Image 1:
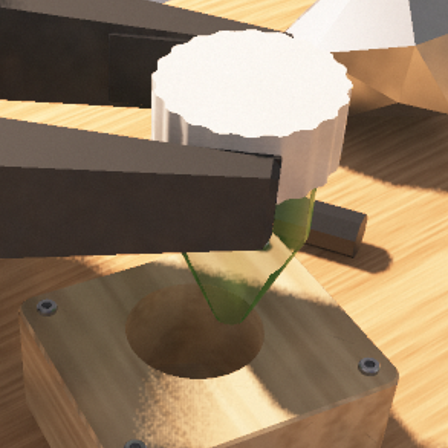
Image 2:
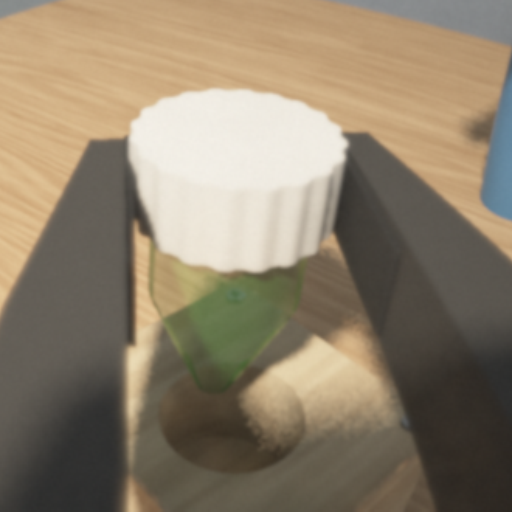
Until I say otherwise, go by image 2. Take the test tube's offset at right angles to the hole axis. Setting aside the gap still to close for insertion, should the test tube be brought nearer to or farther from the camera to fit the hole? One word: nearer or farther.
nearer

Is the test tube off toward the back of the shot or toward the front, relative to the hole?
Toward the back

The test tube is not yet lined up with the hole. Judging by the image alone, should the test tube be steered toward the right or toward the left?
Toward the right

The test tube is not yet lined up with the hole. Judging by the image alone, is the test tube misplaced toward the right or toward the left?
Toward the left

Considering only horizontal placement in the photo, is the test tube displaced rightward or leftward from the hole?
It's displaced leftward.
